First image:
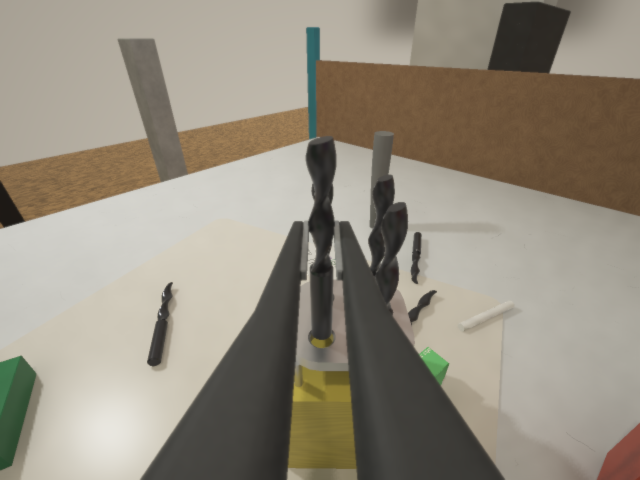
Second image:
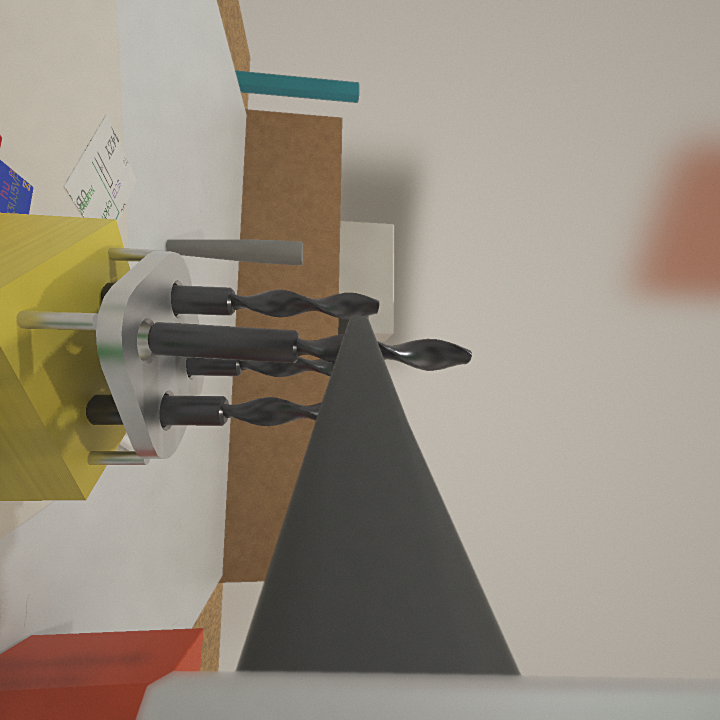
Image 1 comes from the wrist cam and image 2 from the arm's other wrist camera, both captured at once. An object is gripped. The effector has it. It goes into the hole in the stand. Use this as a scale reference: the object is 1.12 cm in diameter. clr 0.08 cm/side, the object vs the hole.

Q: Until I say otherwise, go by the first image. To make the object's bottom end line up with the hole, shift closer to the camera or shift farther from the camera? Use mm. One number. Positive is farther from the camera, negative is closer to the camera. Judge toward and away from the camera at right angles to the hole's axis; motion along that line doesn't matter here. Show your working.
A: The first image: leading end at (321, 332), hole at (321, 336)
The second image: leading end at (154, 338), hole at (148, 341)
Let g be the gap along the axis, d the offset away from the first image's camera, and s the offset to the right in the first image
s ≈ 0.0 mm
In the first image it looks 2.2 mm out along the axis: 0.64 g + 0.77 d = 2.2
In the second image it looks 1.8 mm out along the axis: 0.92 g + 0.33 d + 0.23 s = 1.8
Solving: g = 1.3 mm, d = 1.8 mm
Answer: -1.8
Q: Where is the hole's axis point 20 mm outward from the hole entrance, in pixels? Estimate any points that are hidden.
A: (321, 310)
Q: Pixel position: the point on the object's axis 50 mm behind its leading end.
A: (321, 262)
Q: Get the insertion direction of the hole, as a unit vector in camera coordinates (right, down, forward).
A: [0.00, 0.84, 0.54]
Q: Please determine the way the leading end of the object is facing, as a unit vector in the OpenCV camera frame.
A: [0.00, 0.81, 0.59]
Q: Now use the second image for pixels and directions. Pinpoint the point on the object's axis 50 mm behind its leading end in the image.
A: (306, 347)
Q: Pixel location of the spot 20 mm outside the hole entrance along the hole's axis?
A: (211, 343)
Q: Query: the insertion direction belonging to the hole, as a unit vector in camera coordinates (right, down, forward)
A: [-0.99, -0.02, -0.10]
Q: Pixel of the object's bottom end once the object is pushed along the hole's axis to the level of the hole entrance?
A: (150, 338)
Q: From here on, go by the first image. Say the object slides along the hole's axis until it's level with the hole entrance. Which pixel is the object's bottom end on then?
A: (321, 334)
